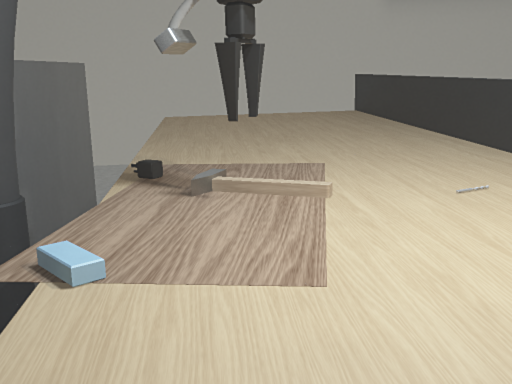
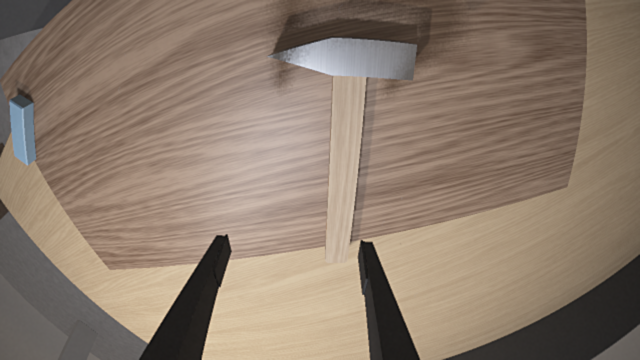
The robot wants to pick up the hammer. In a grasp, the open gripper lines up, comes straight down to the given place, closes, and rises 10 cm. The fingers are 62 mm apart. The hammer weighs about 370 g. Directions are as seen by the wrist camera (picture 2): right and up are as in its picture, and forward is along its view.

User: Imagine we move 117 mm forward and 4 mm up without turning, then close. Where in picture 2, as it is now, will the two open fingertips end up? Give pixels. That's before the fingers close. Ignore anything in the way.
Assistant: (270, 209) and (340, 212)

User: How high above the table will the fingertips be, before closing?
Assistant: 7 mm

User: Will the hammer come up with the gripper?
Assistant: No

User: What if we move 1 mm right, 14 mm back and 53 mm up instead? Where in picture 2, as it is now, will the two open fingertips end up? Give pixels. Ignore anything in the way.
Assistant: (221, 127) and (365, 130)

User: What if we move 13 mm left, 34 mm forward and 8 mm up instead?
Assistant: (227, 217) and (330, 222)
